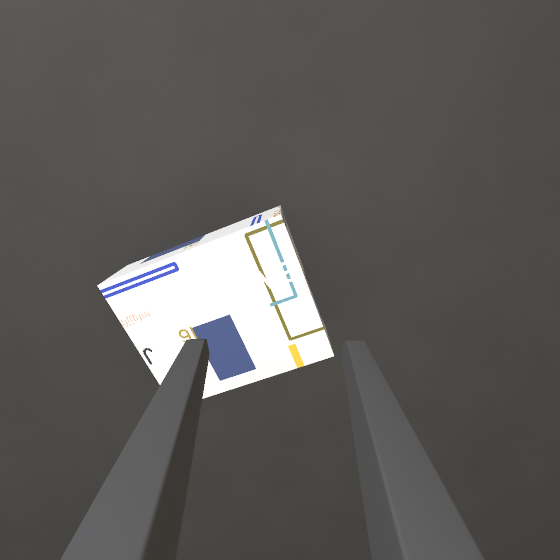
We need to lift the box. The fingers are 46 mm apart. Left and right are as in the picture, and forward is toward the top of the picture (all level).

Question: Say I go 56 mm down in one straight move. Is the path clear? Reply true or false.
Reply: false
